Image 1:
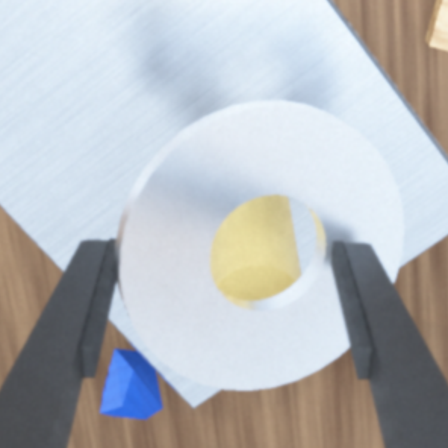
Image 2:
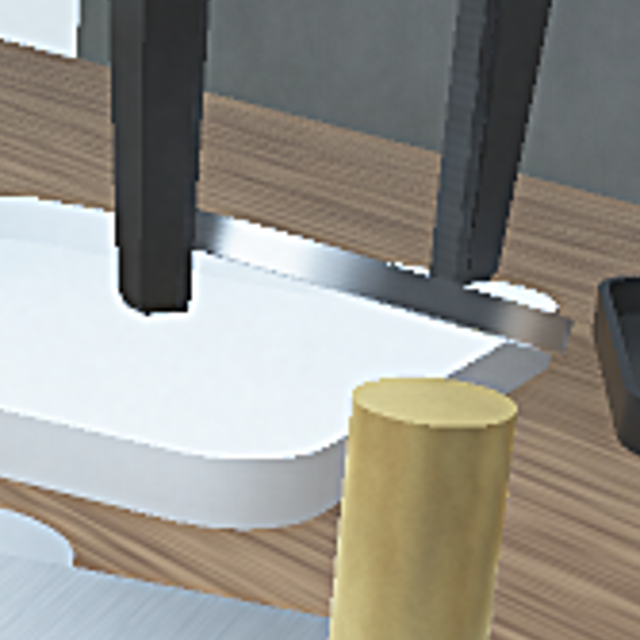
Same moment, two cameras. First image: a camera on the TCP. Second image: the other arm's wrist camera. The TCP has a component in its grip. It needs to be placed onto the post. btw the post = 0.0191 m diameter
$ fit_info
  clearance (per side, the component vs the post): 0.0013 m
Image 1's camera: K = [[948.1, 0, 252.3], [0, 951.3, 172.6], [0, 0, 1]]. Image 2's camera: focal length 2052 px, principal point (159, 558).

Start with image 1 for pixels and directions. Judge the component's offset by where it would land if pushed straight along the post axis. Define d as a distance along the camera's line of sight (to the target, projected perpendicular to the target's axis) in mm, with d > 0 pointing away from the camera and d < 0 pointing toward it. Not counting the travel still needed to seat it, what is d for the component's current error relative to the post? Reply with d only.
-18

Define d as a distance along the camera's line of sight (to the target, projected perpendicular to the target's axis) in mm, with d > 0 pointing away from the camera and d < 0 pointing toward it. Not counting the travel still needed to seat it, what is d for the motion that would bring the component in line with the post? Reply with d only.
18

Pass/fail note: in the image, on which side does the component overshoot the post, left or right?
Right

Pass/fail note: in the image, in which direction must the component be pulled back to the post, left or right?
Left

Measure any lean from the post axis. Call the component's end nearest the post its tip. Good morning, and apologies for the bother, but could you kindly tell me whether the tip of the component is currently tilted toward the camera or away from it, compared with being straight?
Away

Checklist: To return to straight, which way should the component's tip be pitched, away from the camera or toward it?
The tip should be pitched 2° toward the camera.

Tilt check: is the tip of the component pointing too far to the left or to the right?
left
